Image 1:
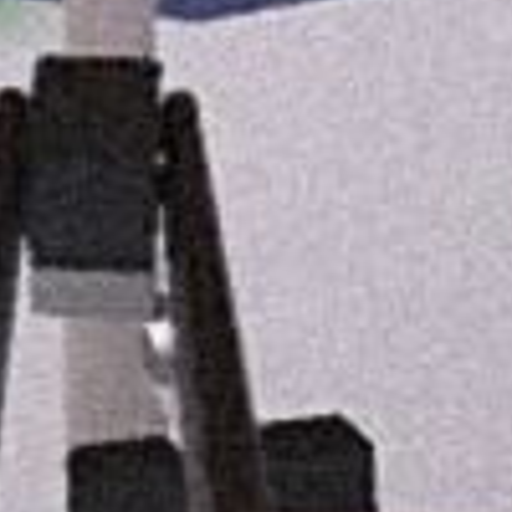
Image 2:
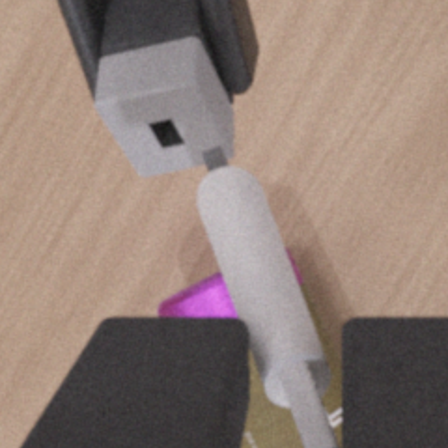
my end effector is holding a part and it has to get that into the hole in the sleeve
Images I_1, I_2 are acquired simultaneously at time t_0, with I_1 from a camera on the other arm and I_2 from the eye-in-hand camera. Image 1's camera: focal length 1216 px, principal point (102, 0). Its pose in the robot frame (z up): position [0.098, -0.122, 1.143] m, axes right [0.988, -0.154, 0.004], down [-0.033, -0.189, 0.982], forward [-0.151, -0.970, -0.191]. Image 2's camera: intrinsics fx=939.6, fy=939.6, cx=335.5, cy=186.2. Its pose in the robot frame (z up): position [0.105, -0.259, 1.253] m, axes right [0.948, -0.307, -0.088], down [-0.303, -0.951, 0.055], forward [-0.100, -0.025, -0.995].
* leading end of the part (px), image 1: (155, 306)
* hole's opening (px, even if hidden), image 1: (96, 264)
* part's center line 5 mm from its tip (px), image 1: (167, 335)
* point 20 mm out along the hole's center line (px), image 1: (98, 379)
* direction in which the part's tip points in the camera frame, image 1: [-0.28, -0.77, -0.57]
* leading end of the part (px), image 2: (216, 159)
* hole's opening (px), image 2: (166, 134)
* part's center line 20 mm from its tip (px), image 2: (266, 296)
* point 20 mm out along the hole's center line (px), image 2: (157, 278)
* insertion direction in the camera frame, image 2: [-0.06, -0.78, 0.62]
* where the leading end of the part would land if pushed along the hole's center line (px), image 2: (216, 120)
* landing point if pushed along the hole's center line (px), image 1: (157, 270)

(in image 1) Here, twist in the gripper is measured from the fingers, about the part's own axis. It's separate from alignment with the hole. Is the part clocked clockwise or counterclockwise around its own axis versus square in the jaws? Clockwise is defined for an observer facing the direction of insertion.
counterclockwise

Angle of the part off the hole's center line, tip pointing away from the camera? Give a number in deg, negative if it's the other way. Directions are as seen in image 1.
+1.4

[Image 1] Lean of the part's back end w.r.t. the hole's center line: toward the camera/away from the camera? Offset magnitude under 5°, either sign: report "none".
none

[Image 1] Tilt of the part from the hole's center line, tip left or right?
left

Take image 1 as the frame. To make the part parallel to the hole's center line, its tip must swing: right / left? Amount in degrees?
16.2° right

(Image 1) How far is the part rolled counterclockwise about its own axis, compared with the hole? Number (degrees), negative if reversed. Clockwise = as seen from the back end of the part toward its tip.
-3.2

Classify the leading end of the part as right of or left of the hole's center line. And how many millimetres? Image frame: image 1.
6.3 mm right

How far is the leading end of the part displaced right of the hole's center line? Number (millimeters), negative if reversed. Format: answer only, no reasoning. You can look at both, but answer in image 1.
+6.3

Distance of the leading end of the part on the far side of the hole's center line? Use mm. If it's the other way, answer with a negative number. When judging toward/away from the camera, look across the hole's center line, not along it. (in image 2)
-2.7

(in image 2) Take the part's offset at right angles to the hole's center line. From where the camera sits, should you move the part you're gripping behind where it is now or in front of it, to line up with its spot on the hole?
Behind
